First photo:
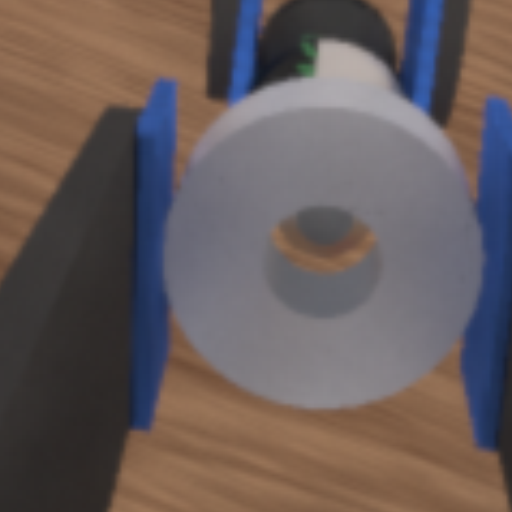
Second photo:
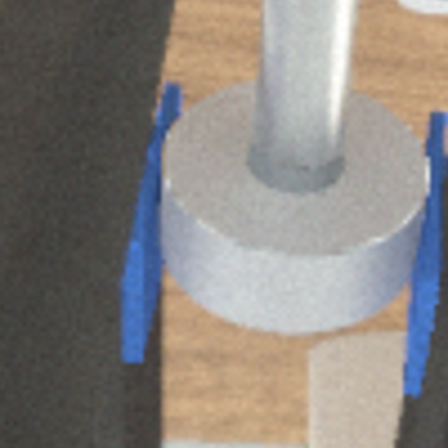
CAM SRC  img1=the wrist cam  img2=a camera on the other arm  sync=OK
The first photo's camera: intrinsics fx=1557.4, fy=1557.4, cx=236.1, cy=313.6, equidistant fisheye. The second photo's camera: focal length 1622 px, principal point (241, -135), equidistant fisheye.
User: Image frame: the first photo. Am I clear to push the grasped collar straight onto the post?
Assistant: Yes. It's lined up and straight, so slide it straight on.
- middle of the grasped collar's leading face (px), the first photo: (324, 221)
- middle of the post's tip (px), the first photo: (324, 217)
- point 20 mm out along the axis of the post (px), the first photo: (323, 312)
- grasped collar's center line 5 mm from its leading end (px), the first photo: (323, 242)
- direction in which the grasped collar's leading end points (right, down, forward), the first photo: [0.07, -0.37, 0.92]
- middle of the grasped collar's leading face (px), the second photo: (296, 160)
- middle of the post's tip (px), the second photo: (297, 152)
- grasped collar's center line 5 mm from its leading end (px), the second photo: (291, 202)
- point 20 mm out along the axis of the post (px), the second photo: (282, 310)
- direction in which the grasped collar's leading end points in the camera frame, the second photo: [0.06, -0.85, -0.52]
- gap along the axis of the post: 1 mm
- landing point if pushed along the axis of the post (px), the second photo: (296, 152)
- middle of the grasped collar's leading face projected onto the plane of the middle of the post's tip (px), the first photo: (324, 217)
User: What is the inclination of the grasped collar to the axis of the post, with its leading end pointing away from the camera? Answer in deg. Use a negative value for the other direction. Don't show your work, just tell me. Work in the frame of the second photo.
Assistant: 0
